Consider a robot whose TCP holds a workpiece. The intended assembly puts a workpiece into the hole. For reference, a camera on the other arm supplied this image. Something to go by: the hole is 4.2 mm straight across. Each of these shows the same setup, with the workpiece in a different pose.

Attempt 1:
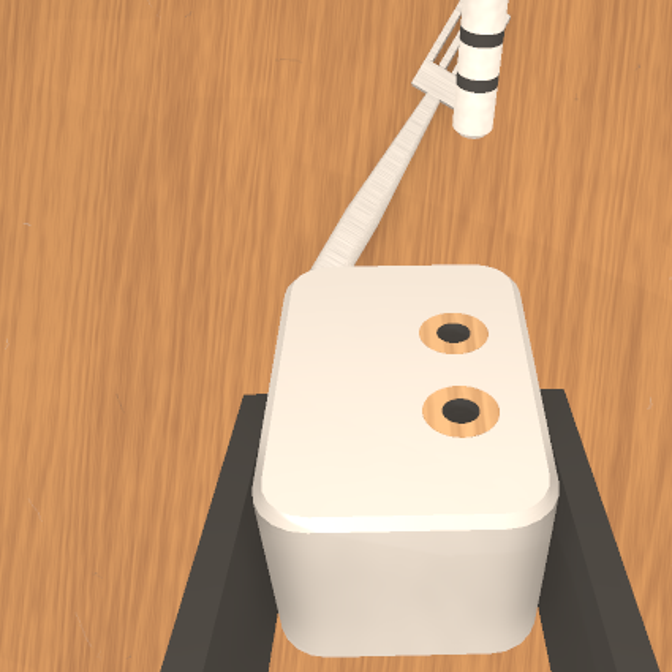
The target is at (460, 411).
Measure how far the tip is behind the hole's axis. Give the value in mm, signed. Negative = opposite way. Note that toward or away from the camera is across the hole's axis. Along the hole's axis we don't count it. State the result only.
5.3
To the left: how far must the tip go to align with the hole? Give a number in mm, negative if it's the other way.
-0.3
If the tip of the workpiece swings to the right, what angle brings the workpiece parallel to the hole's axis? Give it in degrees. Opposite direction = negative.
3
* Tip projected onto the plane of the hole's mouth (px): (459, 379)

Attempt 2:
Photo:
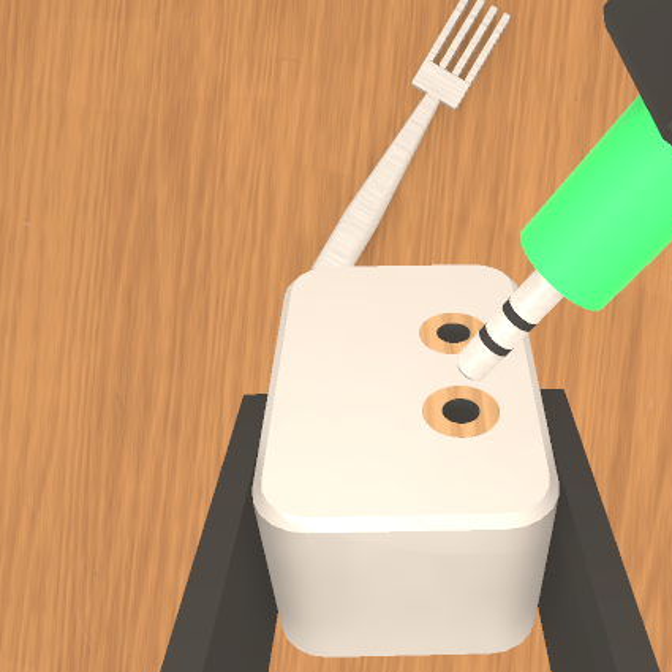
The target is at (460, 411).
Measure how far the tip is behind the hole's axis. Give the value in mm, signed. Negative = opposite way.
-3.1
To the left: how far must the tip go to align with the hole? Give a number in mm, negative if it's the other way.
0.4
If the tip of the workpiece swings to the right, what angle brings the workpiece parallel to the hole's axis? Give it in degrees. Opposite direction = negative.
35
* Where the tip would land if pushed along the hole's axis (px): (463, 430)
